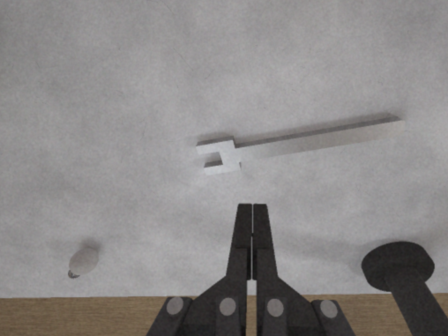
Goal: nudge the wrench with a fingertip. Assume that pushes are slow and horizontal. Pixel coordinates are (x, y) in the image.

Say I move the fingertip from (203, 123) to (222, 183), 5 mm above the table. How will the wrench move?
It slides, and turns counterclockwise by about 30° (seen from above).

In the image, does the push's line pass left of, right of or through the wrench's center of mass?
Left of it

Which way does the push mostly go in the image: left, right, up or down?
down
